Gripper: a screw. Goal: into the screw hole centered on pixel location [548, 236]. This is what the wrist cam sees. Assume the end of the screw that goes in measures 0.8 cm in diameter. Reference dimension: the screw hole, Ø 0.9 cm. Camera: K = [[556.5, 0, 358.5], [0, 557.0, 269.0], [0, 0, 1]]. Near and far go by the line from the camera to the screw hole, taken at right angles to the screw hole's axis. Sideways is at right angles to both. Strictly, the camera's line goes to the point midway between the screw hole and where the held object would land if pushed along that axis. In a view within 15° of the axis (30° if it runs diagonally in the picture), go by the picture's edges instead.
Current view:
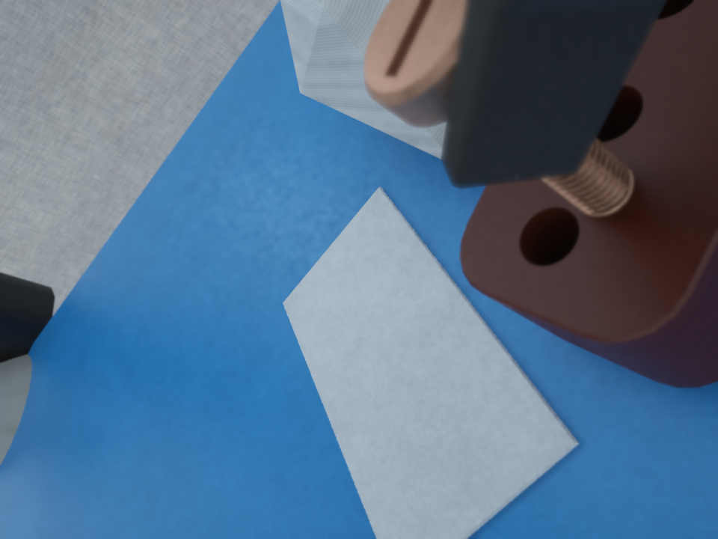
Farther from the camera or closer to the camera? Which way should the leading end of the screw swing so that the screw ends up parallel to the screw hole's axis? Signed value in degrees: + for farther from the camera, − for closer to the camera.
1
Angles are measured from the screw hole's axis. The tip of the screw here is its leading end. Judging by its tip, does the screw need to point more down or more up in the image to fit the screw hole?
down
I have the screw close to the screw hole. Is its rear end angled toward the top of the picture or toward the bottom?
Bottom
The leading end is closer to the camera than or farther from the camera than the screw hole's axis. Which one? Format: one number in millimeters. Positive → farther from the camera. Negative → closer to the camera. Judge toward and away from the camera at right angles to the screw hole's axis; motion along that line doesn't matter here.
-1.3
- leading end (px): x=605, y=190
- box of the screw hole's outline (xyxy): [519, 207, 579, 266]
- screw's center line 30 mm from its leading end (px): x=468, y=70
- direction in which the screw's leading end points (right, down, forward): [0.73, 0.31, 0.61]
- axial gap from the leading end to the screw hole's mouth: 0.3 mm
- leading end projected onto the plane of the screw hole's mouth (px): x=606, y=191
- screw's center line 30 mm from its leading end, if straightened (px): x=479, y=59
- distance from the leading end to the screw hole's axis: 9.5 mm
